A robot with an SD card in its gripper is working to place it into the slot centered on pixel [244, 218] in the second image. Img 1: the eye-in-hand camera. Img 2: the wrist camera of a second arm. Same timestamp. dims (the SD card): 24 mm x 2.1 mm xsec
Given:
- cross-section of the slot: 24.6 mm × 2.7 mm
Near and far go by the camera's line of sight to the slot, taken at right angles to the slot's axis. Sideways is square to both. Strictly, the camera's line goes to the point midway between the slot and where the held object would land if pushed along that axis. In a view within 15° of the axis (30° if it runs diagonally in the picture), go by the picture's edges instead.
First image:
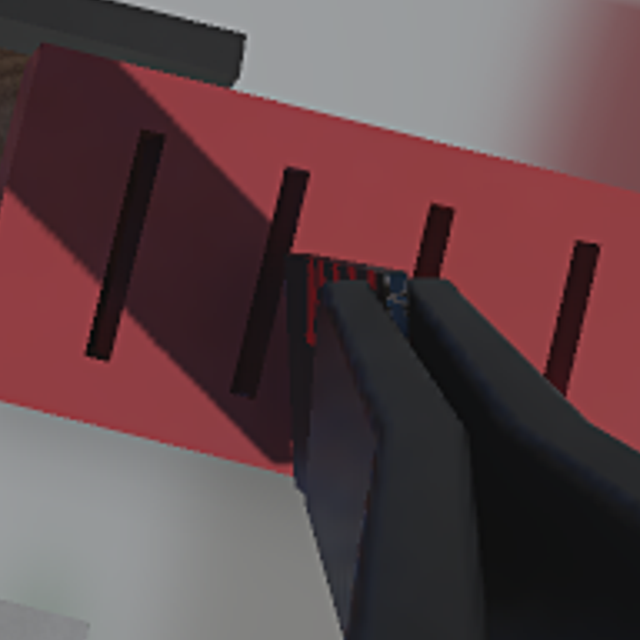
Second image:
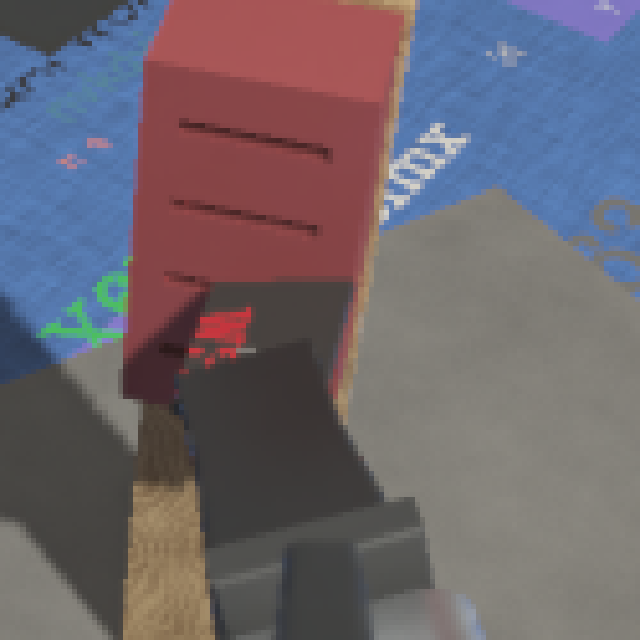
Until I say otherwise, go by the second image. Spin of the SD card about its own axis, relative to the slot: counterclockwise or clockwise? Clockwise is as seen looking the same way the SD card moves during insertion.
Counterclockwise
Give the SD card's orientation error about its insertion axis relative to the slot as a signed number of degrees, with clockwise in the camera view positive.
-16°
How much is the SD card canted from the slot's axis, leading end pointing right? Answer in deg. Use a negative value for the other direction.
0
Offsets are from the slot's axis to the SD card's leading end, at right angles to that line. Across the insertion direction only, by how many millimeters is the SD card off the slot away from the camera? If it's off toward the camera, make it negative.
+9.7 mm
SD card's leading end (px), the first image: (298, 369)
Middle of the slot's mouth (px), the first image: (415, 319)
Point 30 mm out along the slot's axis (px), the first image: (541, 356)
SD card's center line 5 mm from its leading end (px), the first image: (311, 375)
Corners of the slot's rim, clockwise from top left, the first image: (430, 201), (455, 208), (401, 437), (375, 430)
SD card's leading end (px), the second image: (284, 284)
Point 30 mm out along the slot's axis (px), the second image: (205, 334)
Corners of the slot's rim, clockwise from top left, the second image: (172, 197), (319, 226), (317, 240), (170, 210)
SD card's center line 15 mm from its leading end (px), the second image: (266, 341)
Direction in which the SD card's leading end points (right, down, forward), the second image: [0.23, -0.61, 0.76]
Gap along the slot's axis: 1.2 mm
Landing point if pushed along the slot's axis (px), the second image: (285, 280)
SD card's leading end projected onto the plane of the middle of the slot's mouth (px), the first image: (295, 367)
